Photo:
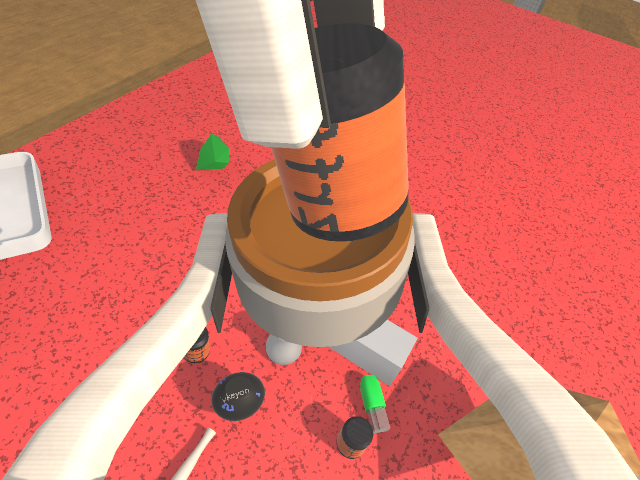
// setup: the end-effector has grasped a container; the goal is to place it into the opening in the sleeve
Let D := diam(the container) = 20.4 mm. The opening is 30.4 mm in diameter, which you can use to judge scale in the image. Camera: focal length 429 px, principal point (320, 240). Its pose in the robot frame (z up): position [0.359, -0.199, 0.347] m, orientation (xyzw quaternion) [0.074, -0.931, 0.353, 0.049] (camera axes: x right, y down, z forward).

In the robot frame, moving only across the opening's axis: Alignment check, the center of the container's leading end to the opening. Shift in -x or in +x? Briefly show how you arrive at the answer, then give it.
Move right ≈ -5.7 mm, along [-0.99, -0.06, 0.14]
Move away from the camera ≈ 10.9 mm, along [0.06, -1.00, 0.03]
x: -5.7 × -0.99 + 10.9 × 0.06 = 6.3 mm
Final answer: +x
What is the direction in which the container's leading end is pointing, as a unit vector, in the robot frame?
[-0.32, 0.05, -0.95]
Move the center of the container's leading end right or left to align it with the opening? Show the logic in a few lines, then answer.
Leading end at (349, 208), opening at (319, 207)
Gap along the axis ≈ 11.5 mm
Pushed straight in, it lands at (346, 248)
Its miss has a component of 27.9 px right
Scale that way ≈ 4.89 px/mm
Offset = 27.9 / 4.89 = 5.7 mm
Final answer: left
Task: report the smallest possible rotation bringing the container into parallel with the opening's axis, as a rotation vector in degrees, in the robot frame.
[-5, -10, 1]
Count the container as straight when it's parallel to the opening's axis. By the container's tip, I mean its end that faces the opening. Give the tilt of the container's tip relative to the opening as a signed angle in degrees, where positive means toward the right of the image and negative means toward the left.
+10°
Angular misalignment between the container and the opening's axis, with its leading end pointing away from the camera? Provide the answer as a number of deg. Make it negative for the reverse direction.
-6
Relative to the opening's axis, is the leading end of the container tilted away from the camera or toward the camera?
toward
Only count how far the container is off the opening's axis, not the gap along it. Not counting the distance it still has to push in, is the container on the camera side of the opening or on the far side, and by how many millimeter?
On the camera side, 10.9 mm.
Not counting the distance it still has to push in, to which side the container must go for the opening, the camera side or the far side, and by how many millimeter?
To the far side, 10.9 mm.
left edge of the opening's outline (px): (249, 205)
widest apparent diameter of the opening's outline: 143 px
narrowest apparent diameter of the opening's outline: 104 px
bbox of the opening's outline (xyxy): [248, 161, 391, 264]
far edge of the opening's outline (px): (322, 161)
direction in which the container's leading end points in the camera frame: [0.17, 0.71, 0.69]
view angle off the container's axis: 50°
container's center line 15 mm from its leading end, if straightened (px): (355, 138)
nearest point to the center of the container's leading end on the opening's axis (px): (319, 166)
